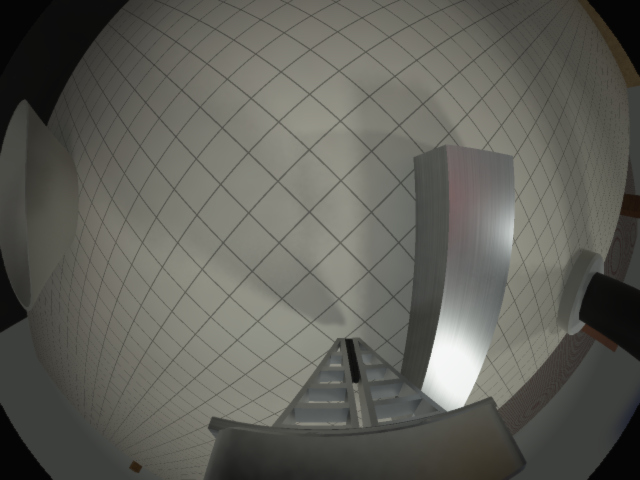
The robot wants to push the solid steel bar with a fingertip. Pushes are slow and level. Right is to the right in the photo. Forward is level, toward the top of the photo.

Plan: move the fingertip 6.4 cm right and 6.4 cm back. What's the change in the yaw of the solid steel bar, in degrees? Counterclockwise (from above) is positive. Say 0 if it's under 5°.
20

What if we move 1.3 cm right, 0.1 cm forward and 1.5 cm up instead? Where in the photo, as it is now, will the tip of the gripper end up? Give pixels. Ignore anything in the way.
[378, 355]

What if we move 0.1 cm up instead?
[348, 341]
